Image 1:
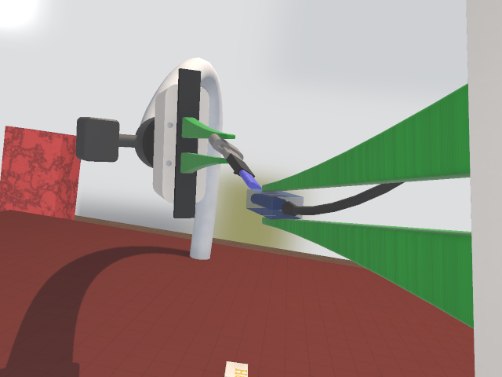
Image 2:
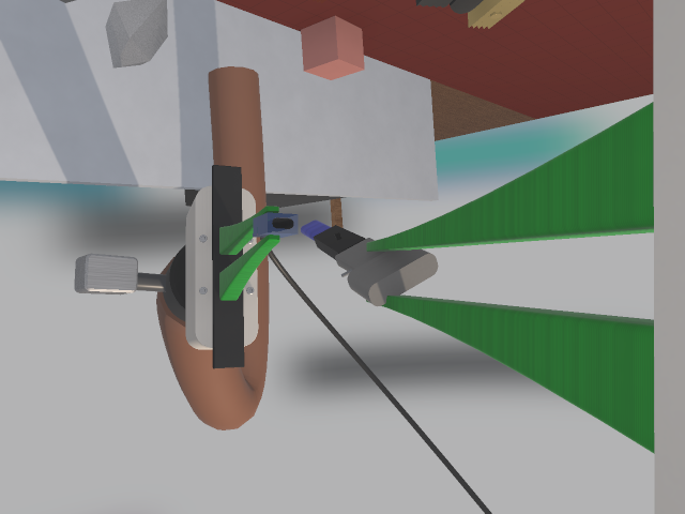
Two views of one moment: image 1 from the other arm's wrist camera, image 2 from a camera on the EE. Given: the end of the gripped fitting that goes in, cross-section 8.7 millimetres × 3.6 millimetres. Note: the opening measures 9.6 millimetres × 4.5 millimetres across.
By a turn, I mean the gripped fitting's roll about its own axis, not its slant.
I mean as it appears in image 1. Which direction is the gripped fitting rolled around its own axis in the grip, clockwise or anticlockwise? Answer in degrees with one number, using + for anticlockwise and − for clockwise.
-30
